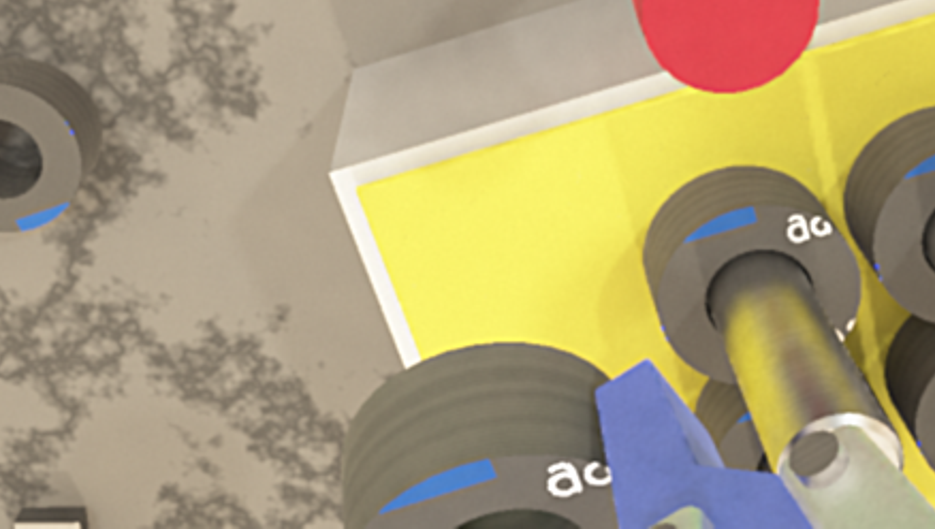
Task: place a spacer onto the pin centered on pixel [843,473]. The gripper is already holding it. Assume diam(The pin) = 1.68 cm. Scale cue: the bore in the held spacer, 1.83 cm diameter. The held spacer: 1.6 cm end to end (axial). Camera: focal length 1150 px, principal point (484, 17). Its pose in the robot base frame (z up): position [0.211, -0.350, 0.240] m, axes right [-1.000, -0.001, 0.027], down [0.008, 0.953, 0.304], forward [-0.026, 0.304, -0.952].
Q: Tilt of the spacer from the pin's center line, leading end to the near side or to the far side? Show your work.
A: Leading end at (488, 447)
10 mm back along its center line: (500, 520)
If it were straight, that would be at (491, 507)
The difference has a component of 16.4 px to the far side
At about 7.57 px/mm, that's 16.4 / 7.57 = 2.2 mm
Its back end leans asin(2.2 / 10) = 13° that way, so its leading end points to the near side
Answer: near side

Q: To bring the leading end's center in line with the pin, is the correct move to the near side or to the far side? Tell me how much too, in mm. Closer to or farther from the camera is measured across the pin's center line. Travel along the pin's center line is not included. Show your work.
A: Leading end at (488, 447), pin at (843, 473)
Gap along the axis ≈ 10.8 mm
Pushed straight on, it lands at (485, 390)
Its miss has a component of 167.9 px to the near side
Scale that way ≈ 6.5 px/mm
Offset = 167.9 / 6.5 = 25.8 mm
Answer: 25.8 mm to the far side

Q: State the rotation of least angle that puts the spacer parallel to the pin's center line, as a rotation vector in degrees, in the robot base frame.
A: [11, 6, 0]

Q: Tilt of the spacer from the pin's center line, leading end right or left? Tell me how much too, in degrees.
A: 3° left

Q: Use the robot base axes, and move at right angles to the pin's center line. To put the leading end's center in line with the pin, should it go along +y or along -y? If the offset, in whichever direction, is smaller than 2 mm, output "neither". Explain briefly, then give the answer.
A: Move right ≈ 41.4 mm, along [-0.96, -0.27, 0.00]
Move to the far side ≈ 25.8 mm, along [-0.27, 0.96, 0.00]
y: 41.4 × -0.27 + 25.8 × 0.96 = 13.6 mm
Answer: +y

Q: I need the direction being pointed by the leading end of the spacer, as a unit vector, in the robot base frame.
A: [0.10, -0.20, -0.98]

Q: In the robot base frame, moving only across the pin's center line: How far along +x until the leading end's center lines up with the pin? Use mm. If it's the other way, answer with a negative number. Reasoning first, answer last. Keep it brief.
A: Move right ≈ 41.4 mm, along [-0.96, -0.27, 0.00]
Move to the far side ≈ 25.8 mm, along [-0.27, 0.96, 0.00]
x: 41.4 × -0.96 + 25.8 × -0.27 = -46.7 mm
Answer: -46.7

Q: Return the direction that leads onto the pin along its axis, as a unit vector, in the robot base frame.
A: [0.00, 0.00, -1.00]
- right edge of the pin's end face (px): (897, 460)
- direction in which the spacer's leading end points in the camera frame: [-0.13, -0.48, 0.87]
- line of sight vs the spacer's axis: 50°
